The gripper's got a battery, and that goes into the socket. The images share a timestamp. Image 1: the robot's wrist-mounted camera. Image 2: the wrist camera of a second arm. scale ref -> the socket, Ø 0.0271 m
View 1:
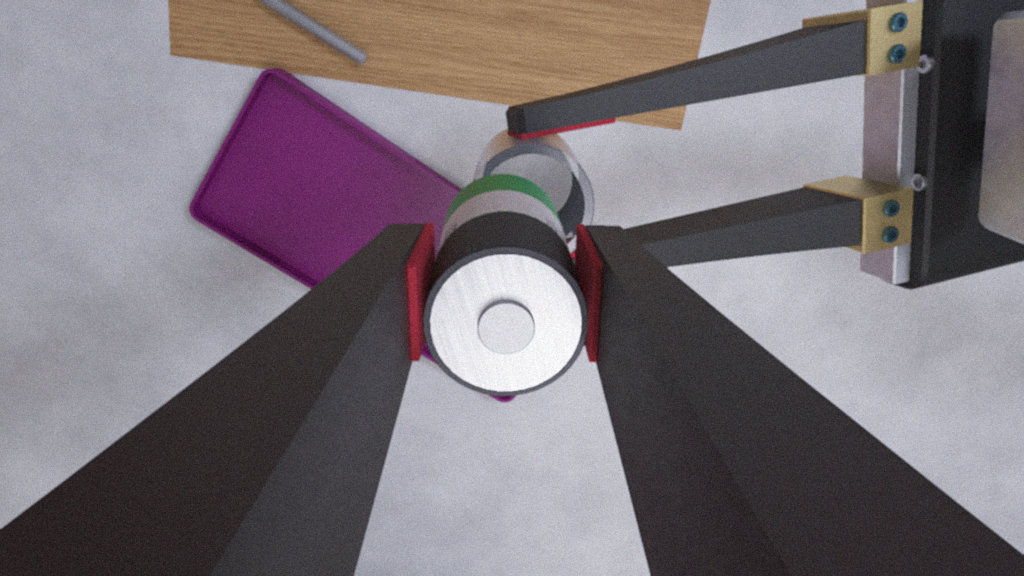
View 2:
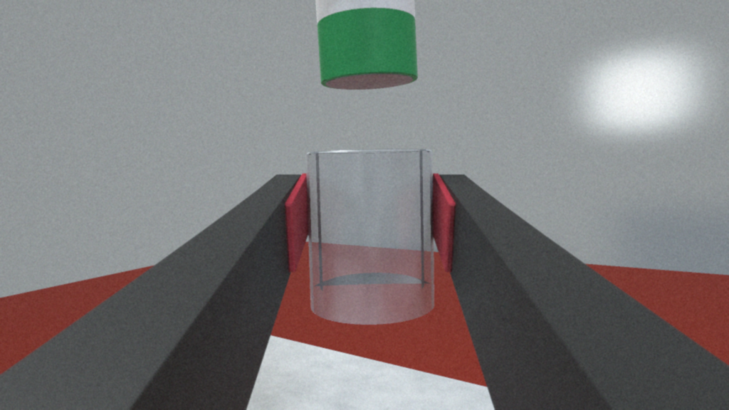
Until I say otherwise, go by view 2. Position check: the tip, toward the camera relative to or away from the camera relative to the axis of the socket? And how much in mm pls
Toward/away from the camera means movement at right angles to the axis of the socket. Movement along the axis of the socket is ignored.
away, 7.3 mm
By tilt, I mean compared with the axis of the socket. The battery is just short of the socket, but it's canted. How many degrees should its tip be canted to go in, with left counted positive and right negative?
+2°
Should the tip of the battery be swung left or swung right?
It should be swung left.
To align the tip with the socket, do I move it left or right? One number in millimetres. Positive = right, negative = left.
-0.5
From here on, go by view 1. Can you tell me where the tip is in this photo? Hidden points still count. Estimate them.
(502, 229)
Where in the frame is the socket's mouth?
(531, 207)
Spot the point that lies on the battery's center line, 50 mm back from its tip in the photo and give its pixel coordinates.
(506, 325)
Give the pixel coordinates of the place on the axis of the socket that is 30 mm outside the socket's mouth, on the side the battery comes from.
(536, 241)
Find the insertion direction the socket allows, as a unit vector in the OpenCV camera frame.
[-0.02, -0.35, 0.94]
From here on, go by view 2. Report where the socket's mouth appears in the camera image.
(368, 151)
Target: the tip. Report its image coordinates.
(369, 82)
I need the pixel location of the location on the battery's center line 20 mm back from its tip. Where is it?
(365, 5)
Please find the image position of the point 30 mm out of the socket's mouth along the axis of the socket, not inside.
(366, 31)
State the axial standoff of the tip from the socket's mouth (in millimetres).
18.7 mm
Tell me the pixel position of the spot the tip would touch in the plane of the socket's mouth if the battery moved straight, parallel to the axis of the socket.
(370, 152)
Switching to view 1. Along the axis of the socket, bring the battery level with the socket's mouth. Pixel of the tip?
(502, 210)
